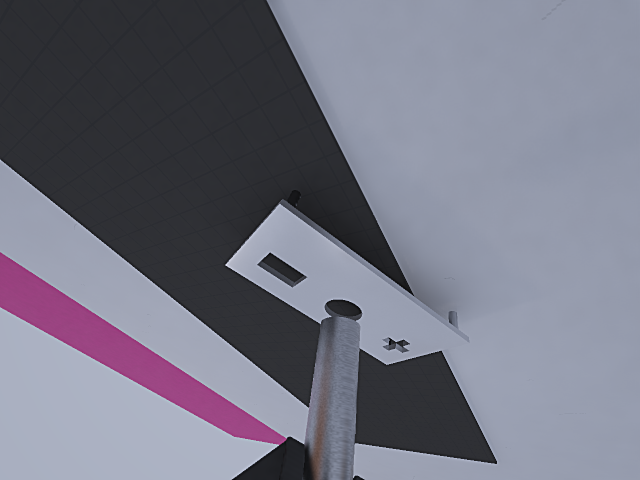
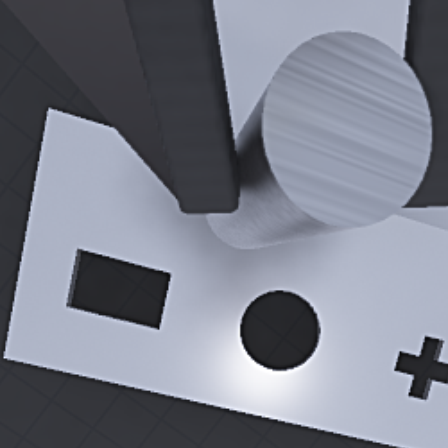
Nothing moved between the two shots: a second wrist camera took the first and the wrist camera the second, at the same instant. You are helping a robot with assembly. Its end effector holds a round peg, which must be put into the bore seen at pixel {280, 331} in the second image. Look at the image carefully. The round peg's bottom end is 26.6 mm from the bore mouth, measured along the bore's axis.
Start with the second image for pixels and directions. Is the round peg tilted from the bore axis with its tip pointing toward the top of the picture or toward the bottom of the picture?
Up
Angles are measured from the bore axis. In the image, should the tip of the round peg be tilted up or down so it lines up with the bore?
down
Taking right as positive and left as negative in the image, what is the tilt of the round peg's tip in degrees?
-9°
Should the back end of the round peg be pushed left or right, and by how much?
Left, 9°
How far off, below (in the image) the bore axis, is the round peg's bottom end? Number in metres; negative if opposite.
-0.0288
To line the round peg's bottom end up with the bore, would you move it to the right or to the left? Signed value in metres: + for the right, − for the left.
0.0093
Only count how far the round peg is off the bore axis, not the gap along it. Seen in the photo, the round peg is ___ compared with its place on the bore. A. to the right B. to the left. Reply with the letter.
B
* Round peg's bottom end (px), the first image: (340, 325)
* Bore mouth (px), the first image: (343, 310)
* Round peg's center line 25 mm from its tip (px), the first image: (335, 384)
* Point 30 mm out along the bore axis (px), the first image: (332, 359)
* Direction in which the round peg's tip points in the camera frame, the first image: [0.12, -0.77, 0.62]
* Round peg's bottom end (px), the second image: (245, 207)
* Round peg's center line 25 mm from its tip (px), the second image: (267, 191)
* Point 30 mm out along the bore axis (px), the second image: (289, 337)
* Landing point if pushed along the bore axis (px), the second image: (245, 224)
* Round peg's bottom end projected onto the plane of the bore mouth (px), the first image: (350, 280)
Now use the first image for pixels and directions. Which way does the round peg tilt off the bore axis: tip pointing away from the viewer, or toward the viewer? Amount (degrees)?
6° toward
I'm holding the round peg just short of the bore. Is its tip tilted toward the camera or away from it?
Toward the camera.
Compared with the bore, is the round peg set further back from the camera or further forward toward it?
Further forward
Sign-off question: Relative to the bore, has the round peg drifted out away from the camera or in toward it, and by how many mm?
In toward the camera, 30.3 mm
